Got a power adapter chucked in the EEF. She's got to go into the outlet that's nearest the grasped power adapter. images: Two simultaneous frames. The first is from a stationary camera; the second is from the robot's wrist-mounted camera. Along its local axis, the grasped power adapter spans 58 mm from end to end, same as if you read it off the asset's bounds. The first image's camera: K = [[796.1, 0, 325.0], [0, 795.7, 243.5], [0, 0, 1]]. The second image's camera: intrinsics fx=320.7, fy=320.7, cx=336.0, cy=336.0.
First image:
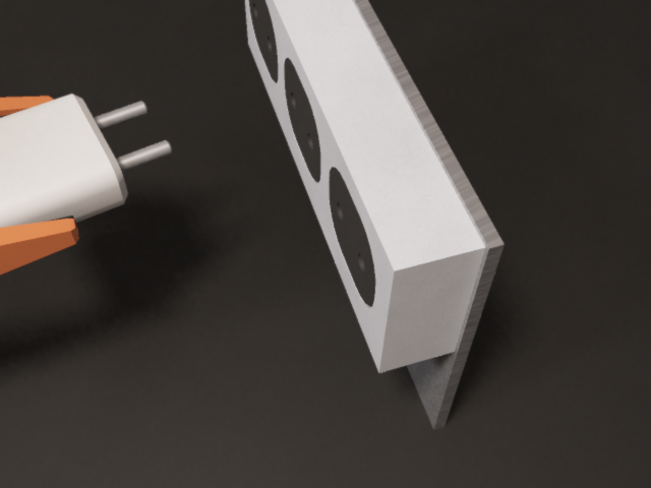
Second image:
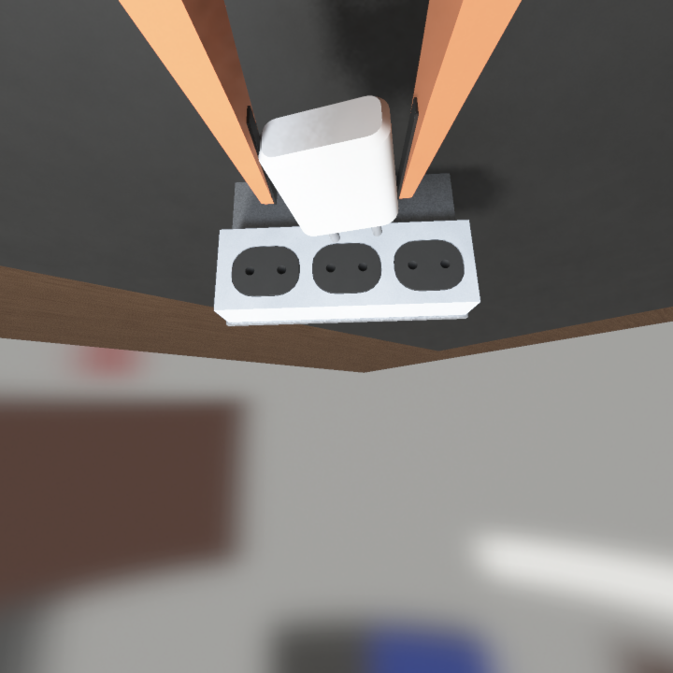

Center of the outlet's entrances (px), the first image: [301, 120]
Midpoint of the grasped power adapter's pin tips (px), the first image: [157, 126]
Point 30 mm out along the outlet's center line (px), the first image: [208, 140]
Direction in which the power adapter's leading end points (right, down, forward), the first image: [0.87, -0.38, 0.31]
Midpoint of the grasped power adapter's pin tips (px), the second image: [356, 235]
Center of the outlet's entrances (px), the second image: [346, 267]
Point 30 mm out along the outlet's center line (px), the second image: [346, 240]
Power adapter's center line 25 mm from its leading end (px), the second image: [344, 201]
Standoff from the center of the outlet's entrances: 44 mm
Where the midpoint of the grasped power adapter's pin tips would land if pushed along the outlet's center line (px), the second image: [354, 277]
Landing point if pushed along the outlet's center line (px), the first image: [297, 97]

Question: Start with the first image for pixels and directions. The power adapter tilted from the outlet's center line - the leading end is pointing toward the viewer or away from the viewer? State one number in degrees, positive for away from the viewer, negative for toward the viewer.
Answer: 8.7

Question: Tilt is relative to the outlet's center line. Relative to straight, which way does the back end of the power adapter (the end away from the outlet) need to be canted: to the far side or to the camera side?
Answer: Far side

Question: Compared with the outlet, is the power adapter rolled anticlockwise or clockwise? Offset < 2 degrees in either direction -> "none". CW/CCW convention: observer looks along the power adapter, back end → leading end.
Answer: none

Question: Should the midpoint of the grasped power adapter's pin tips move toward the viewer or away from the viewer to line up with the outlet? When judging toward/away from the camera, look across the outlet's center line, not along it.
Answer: Away

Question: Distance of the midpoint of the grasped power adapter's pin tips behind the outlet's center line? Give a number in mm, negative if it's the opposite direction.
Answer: -1

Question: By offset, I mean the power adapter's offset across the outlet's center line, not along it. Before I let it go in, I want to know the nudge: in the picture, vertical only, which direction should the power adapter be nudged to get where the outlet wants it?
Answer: Down
